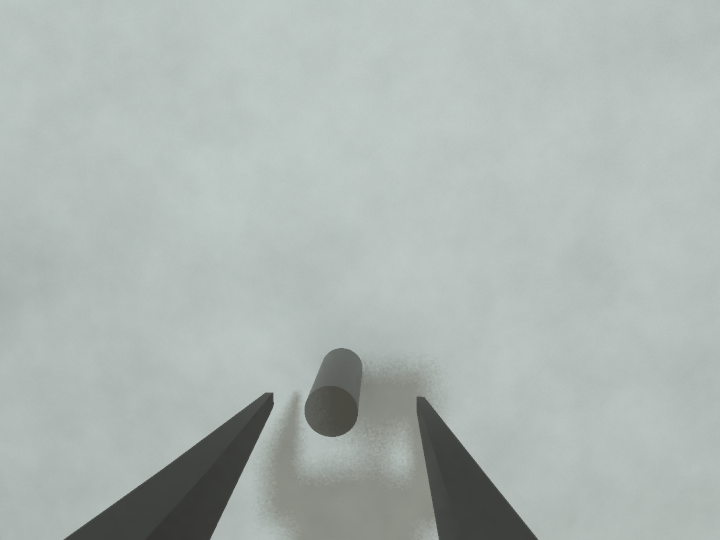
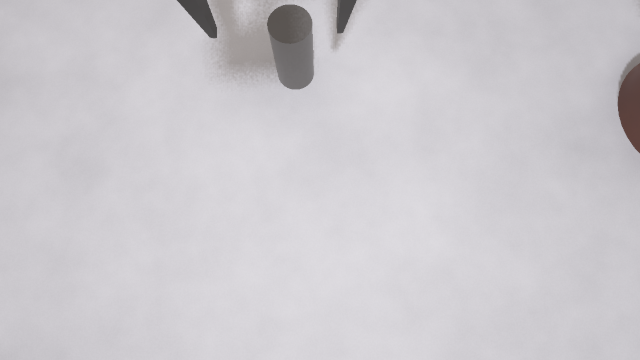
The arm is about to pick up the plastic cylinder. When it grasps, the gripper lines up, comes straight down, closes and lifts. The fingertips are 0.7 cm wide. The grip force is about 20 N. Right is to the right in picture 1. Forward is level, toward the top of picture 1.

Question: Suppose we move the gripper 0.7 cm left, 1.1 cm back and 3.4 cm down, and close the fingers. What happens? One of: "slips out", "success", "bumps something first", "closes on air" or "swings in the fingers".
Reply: success

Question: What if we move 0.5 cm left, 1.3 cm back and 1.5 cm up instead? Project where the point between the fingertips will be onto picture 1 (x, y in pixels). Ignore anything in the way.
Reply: (327, 448)

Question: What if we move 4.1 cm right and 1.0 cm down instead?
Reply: (436, 392)
